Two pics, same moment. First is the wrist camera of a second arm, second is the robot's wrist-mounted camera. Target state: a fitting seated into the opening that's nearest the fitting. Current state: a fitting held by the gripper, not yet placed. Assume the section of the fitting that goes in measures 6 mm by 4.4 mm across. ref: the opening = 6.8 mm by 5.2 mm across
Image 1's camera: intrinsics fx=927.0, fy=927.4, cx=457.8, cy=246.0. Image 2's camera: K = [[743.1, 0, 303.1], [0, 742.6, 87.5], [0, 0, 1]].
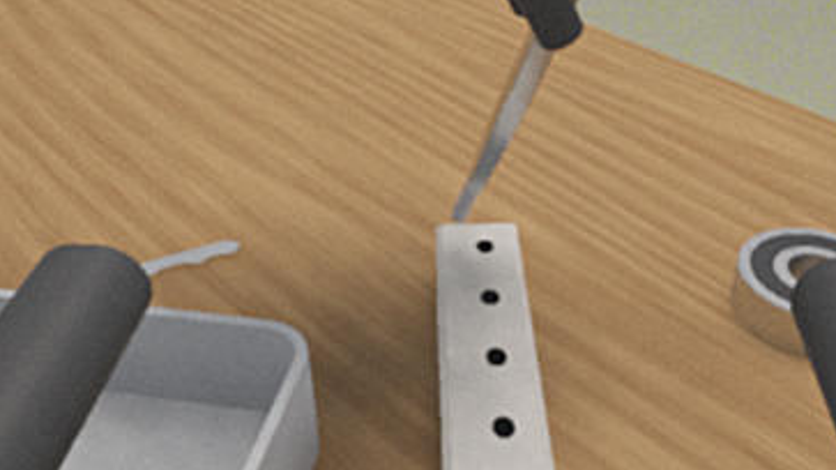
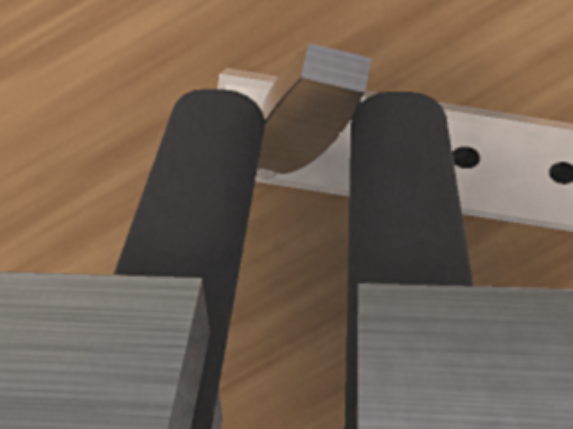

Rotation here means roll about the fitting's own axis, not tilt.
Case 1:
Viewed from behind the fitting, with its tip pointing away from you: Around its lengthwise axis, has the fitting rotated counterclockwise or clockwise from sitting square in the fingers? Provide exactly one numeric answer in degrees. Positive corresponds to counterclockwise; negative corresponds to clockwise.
-10
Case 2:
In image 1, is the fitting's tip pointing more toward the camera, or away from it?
away
